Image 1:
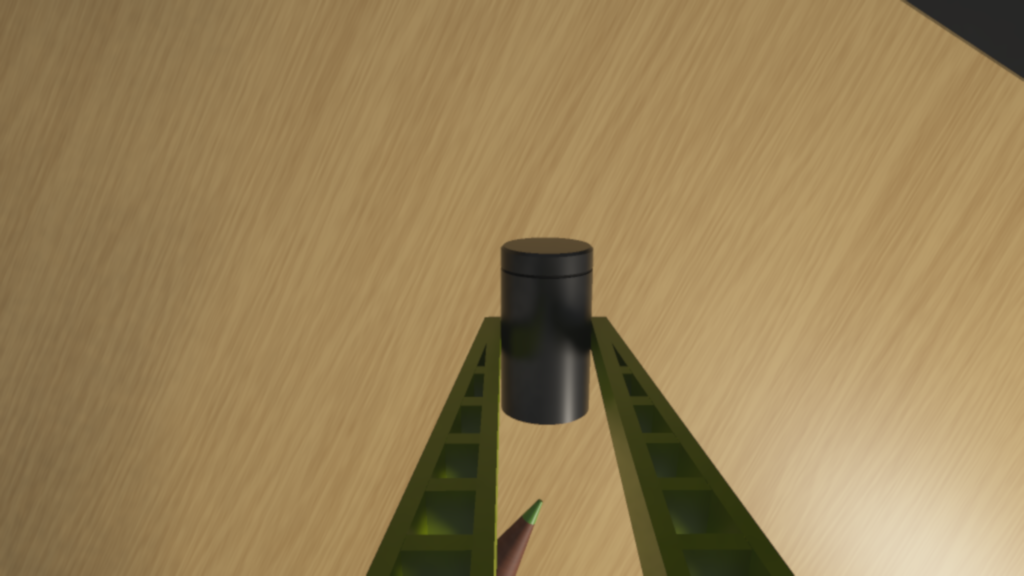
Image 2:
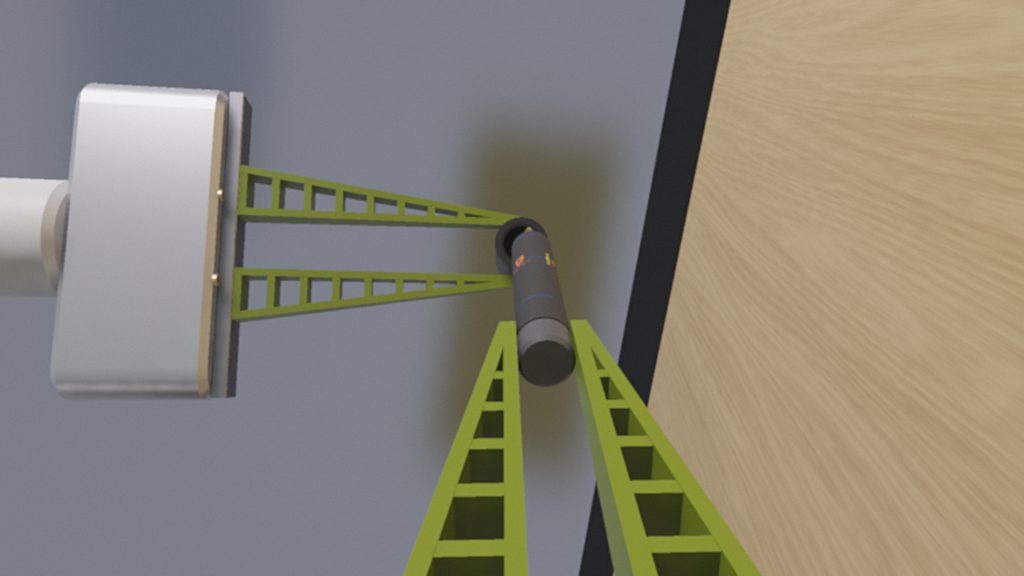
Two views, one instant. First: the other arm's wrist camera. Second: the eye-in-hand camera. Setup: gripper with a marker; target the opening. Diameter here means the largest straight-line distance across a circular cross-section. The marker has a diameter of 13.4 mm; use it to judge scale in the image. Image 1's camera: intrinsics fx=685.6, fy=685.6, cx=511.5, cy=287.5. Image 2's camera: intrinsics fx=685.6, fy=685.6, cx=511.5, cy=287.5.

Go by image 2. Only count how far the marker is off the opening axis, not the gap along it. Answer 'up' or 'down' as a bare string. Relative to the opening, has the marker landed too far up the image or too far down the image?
down
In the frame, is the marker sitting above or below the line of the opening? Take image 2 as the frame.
Below
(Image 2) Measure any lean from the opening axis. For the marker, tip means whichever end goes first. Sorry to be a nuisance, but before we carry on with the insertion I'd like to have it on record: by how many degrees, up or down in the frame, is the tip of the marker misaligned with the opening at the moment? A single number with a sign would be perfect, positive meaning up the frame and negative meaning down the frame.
+29°
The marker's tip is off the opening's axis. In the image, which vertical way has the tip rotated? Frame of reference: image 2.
Up
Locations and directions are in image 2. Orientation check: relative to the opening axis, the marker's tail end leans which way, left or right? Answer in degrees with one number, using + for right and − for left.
0
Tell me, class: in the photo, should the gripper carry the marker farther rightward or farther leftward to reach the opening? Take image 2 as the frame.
It should carry it farther leftward.
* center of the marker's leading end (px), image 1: (540, 500)
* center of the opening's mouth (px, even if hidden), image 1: (544, 405)
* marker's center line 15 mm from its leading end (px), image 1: (512, 544)
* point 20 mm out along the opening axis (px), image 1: (543, 478)
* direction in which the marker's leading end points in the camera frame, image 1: [0.49, -0.84, -0.22]
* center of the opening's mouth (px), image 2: (521, 243)
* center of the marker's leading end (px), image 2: (528, 229)
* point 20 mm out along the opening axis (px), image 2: (523, 232)
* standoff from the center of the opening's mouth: 27.6 mm
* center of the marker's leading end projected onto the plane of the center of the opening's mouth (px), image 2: (526, 244)
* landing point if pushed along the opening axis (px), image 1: (541, 402)
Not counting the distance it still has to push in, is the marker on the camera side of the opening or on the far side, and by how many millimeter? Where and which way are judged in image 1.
On the far side, 1.9 mm.
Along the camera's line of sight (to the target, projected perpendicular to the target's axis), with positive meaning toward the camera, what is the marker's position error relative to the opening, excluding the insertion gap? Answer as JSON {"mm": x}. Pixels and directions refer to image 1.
{"mm": -1.9}
